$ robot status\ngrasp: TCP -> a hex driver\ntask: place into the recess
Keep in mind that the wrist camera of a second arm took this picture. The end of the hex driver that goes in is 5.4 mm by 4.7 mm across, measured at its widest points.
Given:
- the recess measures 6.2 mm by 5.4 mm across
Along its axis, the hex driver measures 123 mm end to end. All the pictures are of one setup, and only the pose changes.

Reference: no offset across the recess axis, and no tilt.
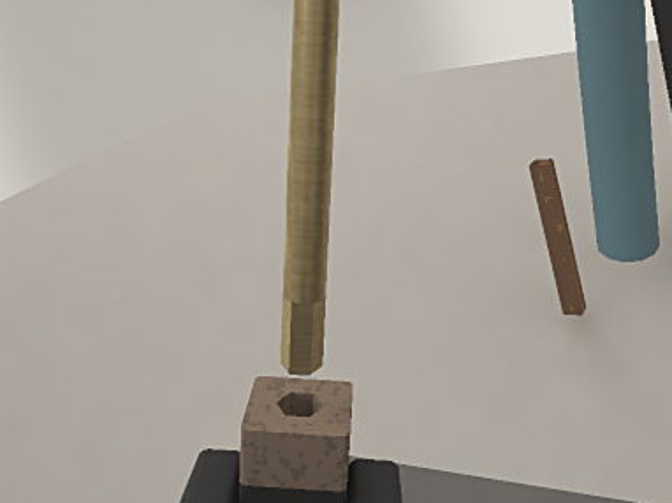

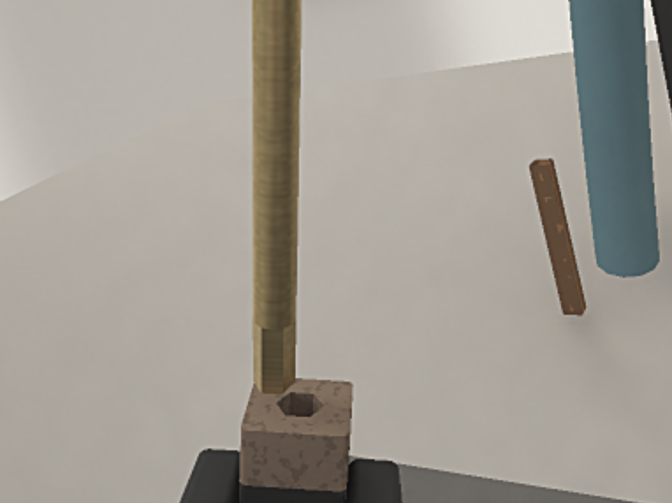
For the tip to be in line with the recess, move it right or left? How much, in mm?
3.4 mm right
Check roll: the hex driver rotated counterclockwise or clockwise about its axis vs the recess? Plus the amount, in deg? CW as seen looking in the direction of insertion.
1° counterclockwise
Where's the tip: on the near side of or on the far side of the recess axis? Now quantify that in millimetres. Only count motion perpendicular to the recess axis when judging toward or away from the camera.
0.5 mm to the far side
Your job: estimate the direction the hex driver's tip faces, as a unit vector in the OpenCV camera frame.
[-0.04, 0.95, 0.32]
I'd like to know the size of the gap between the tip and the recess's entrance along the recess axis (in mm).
2.7

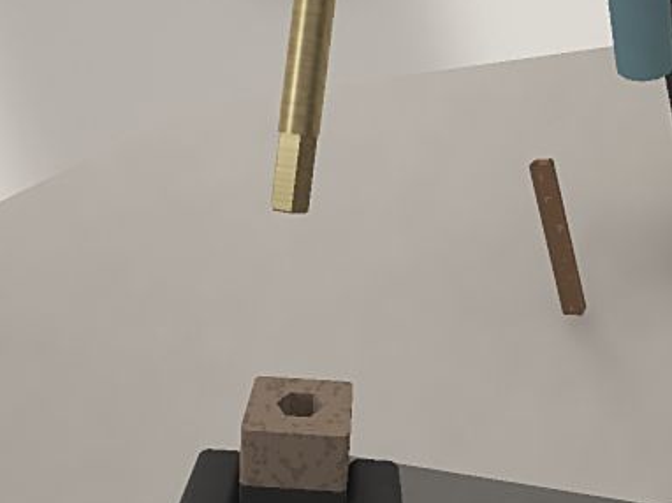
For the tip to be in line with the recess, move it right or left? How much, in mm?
2.4 mm right
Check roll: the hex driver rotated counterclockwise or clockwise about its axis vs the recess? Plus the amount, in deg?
20° clockwise
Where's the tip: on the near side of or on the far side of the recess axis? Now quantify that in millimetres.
4.8 mm to the far side
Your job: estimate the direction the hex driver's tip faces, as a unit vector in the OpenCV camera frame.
[-0.12, 0.99, 0.00]
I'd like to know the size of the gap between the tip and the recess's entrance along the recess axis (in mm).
24.5

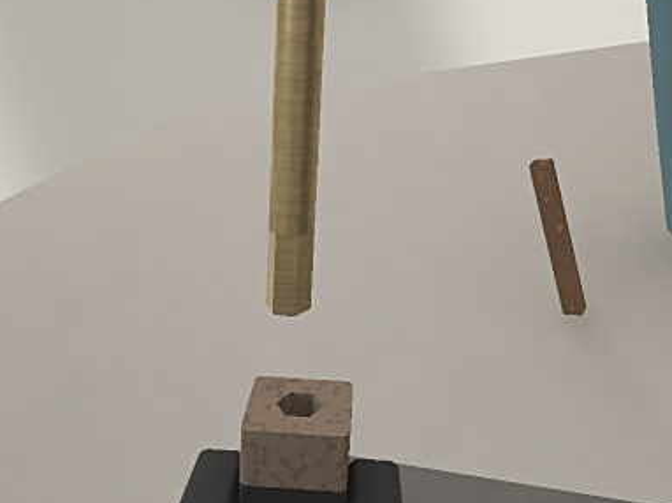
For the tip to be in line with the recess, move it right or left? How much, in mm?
1.9 mm right
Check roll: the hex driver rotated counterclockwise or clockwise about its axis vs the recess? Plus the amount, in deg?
5° clockwise
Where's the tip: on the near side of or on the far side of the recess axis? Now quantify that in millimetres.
5.4 mm to the near side
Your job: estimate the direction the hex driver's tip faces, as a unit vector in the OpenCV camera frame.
[-0.06, 0.98, 0.16]
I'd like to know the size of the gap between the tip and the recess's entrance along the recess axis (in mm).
15.9

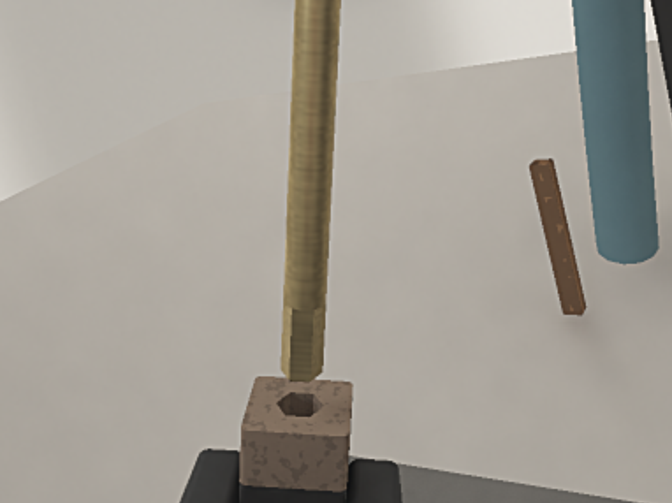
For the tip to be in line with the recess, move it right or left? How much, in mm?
0.1 mm left
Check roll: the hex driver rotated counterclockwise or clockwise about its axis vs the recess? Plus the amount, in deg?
0°
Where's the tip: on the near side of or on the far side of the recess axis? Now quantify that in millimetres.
0.1 mm to the far side
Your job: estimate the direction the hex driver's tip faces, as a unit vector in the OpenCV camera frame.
[-0.05, 0.98, 0.19]
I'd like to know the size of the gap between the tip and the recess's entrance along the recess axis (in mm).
4.3

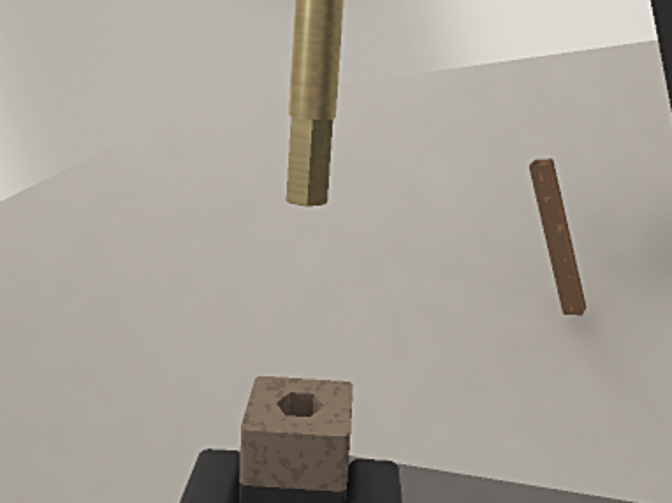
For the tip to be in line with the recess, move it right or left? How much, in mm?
0.2 mm right
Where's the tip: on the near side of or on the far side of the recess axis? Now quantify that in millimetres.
5.8 mm to the near side
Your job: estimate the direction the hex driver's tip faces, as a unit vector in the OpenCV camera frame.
[-0.07, 0.99, 0.12]
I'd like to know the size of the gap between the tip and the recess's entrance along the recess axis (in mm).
29.4

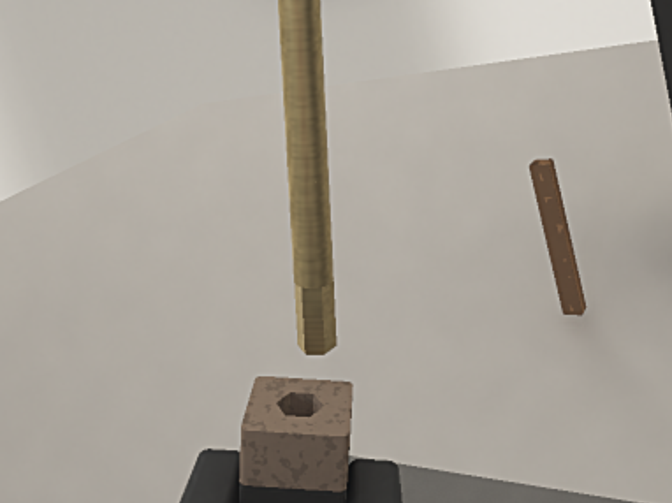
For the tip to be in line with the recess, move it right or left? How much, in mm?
2.0 mm left
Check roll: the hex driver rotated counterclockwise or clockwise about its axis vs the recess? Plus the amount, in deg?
3° clockwise
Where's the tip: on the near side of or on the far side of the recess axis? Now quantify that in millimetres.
8.2 mm to the far side
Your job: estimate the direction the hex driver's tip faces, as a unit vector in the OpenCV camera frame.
[0.04, 0.98, 0.19]
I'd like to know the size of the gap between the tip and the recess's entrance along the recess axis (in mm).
3.6
